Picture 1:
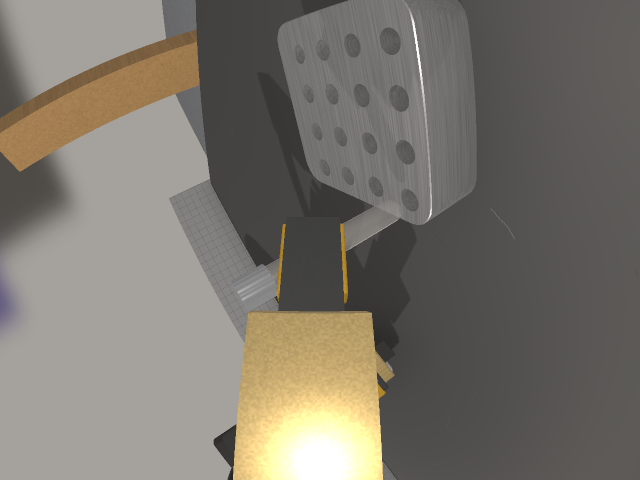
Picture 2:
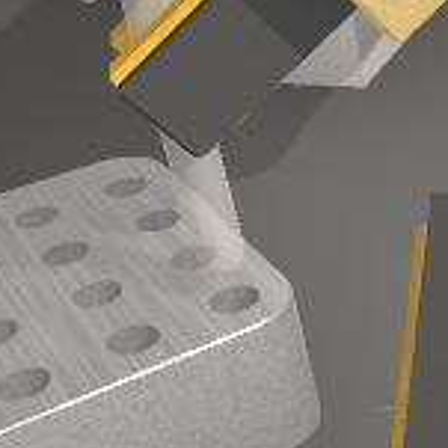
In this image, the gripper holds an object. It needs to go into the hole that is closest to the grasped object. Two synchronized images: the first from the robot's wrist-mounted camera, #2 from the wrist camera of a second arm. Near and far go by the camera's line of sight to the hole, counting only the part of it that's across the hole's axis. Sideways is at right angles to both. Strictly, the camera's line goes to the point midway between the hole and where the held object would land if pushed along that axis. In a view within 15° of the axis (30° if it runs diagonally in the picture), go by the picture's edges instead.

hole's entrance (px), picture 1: (409, 200)
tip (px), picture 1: (398, 206)
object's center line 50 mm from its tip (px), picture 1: (280, 273)
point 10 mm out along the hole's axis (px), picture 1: (390, 211)
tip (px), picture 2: (226, 271)
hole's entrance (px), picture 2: (234, 299)
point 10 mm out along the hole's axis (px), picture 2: (221, 253)
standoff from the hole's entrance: 6.1 mm
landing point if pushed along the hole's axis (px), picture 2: (233, 299)
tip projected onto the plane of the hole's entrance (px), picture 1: (409, 199)
